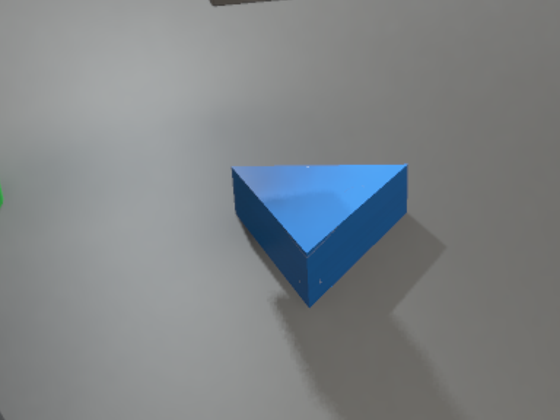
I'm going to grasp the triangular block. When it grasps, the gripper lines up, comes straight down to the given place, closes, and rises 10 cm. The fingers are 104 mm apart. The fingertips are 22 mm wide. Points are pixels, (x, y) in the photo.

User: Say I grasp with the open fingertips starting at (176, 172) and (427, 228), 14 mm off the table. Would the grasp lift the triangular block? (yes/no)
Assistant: yes
